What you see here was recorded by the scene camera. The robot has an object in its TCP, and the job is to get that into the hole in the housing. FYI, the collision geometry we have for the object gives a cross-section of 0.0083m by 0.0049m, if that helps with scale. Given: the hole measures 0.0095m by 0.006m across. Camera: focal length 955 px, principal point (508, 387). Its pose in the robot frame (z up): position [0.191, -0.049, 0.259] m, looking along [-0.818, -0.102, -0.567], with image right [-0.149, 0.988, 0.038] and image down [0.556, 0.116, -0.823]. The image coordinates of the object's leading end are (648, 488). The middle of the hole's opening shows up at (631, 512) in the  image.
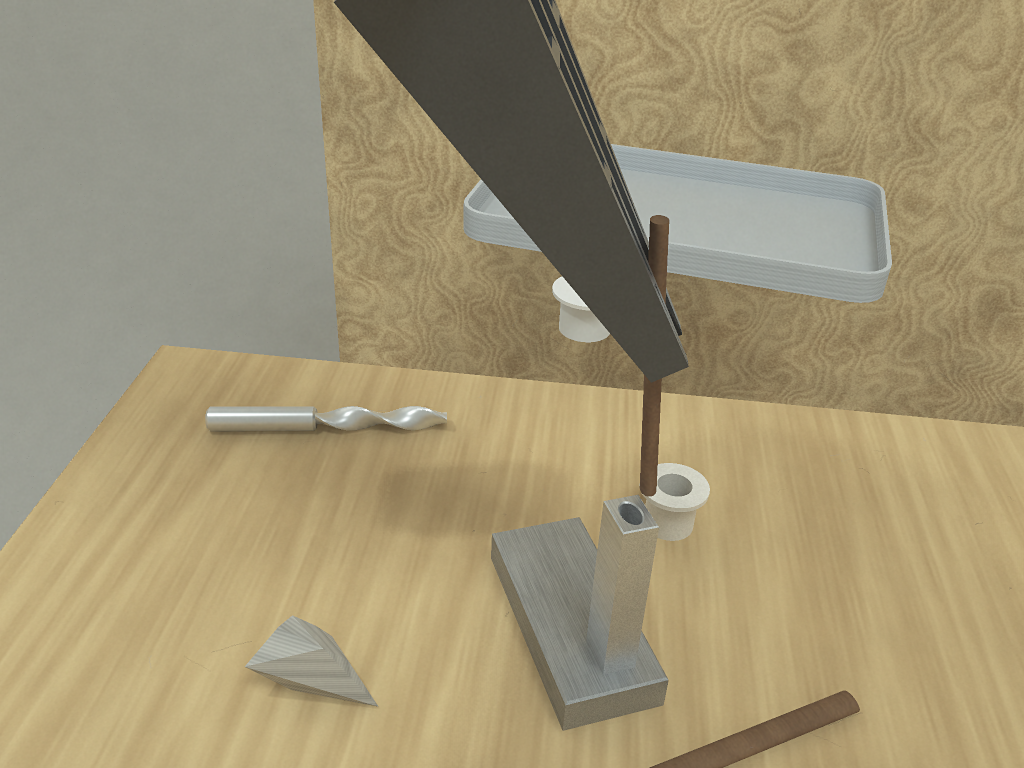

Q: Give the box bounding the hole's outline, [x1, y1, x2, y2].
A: [619, 502, 642, 523]
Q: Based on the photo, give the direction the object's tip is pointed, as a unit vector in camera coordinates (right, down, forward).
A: [0.03, 0.89, 0.45]
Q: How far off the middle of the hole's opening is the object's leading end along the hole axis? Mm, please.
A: 2.3 mm
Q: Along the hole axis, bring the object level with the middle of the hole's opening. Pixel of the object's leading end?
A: (647, 494)
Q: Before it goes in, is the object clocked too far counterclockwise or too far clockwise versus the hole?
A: clockwise
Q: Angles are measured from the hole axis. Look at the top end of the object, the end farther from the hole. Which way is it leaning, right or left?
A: Left
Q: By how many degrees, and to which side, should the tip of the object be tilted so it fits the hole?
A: 5.4° to the left
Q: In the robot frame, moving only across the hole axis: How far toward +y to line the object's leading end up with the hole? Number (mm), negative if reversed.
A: -4.3
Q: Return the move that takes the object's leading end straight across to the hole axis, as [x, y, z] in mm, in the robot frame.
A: [8.9, -4.3, 0.0]
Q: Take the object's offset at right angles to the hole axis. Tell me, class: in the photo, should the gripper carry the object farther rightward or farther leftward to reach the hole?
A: It should carry it farther leftward.
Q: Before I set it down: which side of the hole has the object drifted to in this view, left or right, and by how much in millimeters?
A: Right, 3.8 millimeters
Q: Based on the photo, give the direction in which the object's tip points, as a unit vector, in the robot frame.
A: [0.12, 0.09, -0.99]
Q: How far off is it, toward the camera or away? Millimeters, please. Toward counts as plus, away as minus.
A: -9.1 mm
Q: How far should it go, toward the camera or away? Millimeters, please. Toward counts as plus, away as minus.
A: +9.1 mm
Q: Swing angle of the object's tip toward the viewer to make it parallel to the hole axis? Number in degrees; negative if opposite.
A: -6.8
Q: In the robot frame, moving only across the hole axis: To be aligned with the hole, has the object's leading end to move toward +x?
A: Yes
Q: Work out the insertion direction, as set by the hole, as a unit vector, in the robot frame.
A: [0.00, 0.00, -1.00]
